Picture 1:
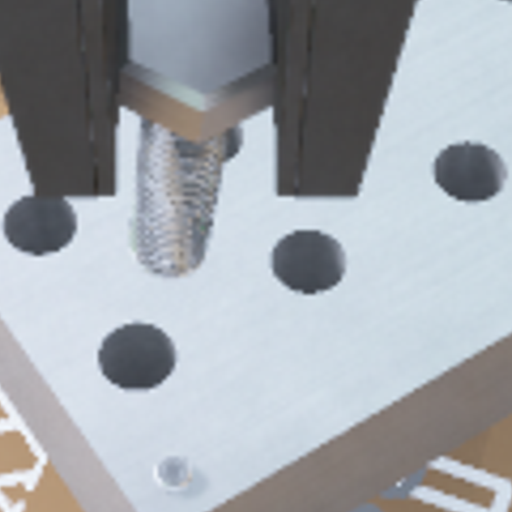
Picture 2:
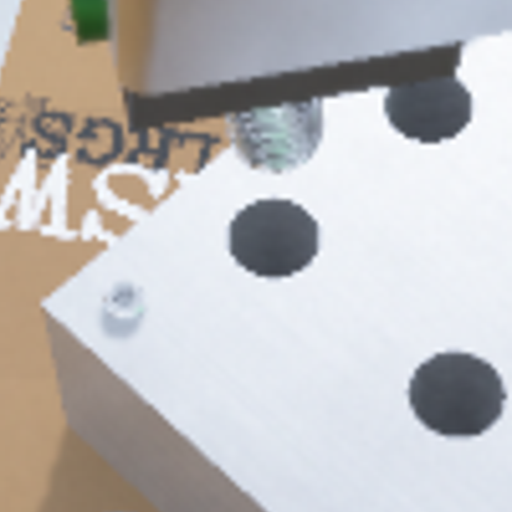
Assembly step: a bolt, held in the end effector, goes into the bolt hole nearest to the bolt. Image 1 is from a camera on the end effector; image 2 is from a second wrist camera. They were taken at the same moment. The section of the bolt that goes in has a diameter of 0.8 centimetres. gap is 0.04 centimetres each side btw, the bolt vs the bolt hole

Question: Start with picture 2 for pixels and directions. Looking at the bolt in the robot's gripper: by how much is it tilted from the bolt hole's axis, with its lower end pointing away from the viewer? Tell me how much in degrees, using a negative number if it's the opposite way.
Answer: 6
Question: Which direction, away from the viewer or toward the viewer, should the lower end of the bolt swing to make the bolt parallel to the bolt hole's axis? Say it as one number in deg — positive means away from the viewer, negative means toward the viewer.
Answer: -6
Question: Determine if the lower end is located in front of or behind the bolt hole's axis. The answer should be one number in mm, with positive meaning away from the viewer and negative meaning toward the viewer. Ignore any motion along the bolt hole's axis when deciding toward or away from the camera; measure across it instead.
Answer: -3.9
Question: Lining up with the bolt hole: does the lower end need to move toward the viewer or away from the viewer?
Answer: Away
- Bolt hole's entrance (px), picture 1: (137, 356)
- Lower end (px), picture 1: (168, 245)
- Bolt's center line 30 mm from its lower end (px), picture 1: (194, 59)
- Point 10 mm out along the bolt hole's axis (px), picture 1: (134, 308)
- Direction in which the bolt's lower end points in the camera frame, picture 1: [-0.09, 0.33, 0.94]
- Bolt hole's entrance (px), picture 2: (273, 237)
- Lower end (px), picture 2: (276, 132)
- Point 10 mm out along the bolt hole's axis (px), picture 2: (274, 178)
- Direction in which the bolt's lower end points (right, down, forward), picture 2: [0.07, 0.32, 0.94]
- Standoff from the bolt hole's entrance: 22.6 mm
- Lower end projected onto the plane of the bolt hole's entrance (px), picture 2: (274, 273)
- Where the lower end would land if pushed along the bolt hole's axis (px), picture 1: (171, 362)
